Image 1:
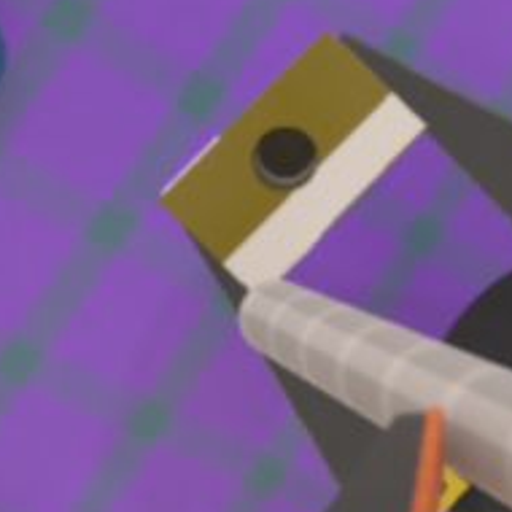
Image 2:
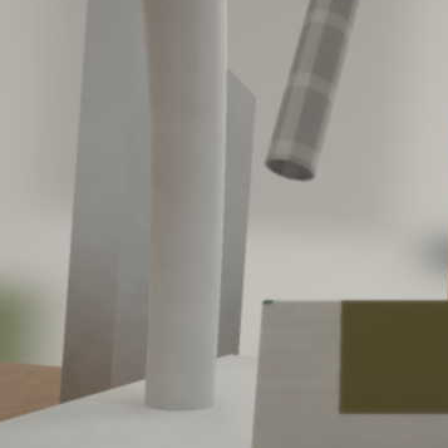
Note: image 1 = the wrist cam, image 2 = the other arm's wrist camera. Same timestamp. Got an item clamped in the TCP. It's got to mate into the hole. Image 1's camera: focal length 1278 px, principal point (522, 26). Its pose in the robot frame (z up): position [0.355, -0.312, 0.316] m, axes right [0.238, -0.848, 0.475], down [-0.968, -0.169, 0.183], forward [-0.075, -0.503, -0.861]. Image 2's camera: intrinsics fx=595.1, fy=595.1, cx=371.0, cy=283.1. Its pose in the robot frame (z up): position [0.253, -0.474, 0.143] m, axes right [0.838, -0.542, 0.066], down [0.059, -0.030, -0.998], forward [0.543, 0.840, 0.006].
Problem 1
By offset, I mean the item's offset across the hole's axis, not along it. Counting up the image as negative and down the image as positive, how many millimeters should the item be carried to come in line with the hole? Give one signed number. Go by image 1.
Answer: -19.0 mm
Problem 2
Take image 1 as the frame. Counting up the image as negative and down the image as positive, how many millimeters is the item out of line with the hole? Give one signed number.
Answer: +19.0 mm
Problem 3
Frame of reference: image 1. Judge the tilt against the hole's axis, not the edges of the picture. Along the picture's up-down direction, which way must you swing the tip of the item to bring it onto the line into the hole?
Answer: Upward
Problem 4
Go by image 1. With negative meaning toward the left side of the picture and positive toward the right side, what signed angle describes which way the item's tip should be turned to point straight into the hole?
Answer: +16°
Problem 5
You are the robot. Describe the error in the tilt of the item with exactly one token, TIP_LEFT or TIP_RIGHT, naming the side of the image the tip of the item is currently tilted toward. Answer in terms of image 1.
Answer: TIP_LEFT
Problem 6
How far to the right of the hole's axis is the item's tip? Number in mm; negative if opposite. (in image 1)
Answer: -1.0
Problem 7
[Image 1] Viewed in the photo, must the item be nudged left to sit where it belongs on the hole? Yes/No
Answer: No
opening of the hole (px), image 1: (285, 159)
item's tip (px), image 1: (274, 315)
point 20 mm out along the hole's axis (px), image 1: (283, 167)
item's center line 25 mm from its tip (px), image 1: (332, 344)
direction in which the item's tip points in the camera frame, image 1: [-0.44, 0.07, 0.90]
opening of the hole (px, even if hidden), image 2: (368, 323)
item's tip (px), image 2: (289, 169)
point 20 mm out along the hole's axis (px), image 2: (368, 227)
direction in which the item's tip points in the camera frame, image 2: [-0.21, 0.95, -0.21]
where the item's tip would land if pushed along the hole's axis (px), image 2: (281, 297)
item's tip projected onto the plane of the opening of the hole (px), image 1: (277, 286)
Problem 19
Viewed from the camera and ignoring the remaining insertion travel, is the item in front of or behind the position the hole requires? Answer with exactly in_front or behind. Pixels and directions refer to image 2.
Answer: in_front
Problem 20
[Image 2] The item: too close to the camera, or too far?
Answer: Too close
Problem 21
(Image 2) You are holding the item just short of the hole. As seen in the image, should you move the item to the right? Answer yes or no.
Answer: Yes
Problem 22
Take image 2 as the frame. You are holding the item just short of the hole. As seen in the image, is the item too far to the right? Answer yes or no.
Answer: No
